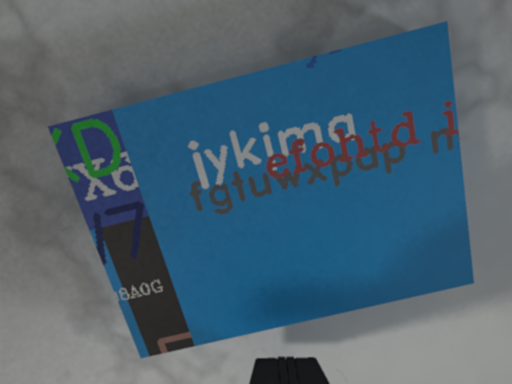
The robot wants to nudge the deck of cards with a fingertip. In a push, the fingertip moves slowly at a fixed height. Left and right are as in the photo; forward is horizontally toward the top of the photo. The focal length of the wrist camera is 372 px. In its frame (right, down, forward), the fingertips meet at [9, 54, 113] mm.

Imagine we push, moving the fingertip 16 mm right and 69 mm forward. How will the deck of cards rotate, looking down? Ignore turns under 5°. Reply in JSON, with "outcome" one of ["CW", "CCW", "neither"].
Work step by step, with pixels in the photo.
The push goes from [285, 367] to [354, 142].
In the photo, it goes mostly up.
The center of mass is at [273, 199].
The push's line passes right of the center of mass.
Pushing up, right of the center of mass, turns it counterclockwise.
Answer: {"outcome": "CCW"}
